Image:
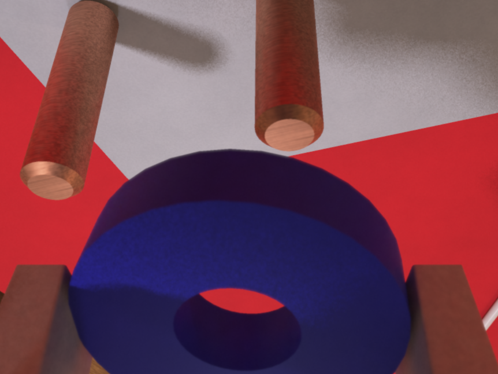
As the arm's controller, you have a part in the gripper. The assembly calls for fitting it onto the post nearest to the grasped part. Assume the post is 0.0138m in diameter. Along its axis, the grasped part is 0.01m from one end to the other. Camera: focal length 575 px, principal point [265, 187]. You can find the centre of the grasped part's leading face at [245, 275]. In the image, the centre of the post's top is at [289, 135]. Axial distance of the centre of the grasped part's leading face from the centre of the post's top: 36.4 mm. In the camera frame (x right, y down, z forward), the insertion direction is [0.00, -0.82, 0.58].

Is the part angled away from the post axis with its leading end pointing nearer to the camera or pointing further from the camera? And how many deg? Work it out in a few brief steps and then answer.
If it were straight, the part would be seen about 63° from end-on
It's seen about 47° from end-on
Its back end leans 63 - 47 = 16° nearer to the camera, so its leading end points further from the camera
=> further, 16 degrees
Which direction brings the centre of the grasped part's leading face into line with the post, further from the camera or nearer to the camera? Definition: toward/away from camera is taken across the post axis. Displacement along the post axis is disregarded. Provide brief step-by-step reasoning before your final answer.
Leading end at [245, 275], post at [289, 135]
Gap along the axis ≈ 36.4 mm
Pushed straight on, it lands at [248, 91]
Its miss has a component of 44.7 px nearer to the camera
Scale that way ≈ 3.61 px/mm
Offset = 44.7 / 3.61 = 12.4 mm
=> further
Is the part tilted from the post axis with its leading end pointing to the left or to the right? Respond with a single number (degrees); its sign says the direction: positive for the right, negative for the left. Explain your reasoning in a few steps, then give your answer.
Leading end at [245, 275]
10 mm back along its center line: [237, 332]
If it were straight, that would be at [244, 343]
The difference has a component of 6.0 px to the left
At about 7.6 px/mm, that's 6.0 / 7.6 = 0.8 mm
Its back end leans asin(0.8 / 10) = 5° that way, so its leading end points to the right
=> 5
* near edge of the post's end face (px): [290, 119]
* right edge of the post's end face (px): [314, 135]
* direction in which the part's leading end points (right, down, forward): [0.08, -0.61, 0.78]
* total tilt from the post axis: 17 degrees
